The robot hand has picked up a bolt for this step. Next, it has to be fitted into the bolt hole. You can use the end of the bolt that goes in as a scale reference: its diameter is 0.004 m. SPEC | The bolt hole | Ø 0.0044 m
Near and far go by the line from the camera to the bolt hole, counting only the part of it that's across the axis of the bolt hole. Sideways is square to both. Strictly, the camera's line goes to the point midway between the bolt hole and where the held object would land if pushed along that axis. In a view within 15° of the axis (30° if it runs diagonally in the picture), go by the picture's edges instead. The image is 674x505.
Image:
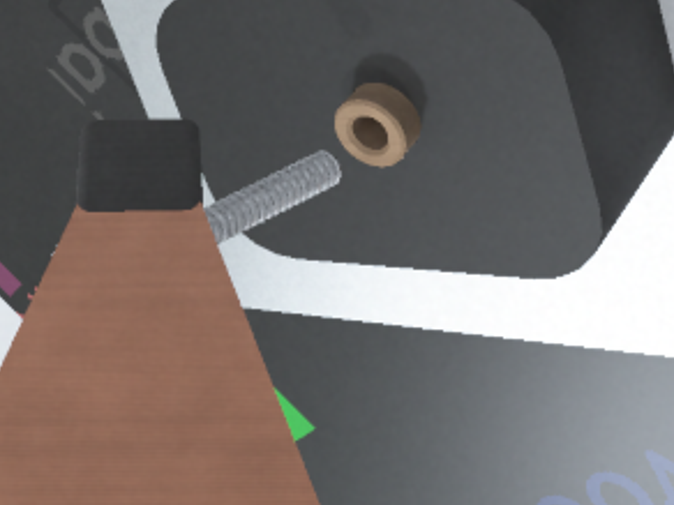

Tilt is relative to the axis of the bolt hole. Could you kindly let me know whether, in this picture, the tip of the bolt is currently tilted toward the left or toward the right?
The tip is tilted toward the right.

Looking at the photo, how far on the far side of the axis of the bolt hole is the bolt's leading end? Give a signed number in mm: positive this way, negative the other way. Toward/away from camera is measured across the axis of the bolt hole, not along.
-2.5

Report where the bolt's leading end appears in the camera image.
(328, 167)

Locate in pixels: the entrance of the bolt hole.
(367, 135)

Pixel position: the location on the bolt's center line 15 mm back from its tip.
(222, 220)

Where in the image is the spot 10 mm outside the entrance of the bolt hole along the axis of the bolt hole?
(322, 186)

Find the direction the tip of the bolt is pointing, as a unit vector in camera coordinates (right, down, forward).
[0.77, -0.35, 0.53]

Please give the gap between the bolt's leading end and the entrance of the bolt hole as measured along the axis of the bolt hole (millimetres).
9.6 mm

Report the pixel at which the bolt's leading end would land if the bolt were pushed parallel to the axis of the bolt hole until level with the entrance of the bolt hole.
(373, 117)
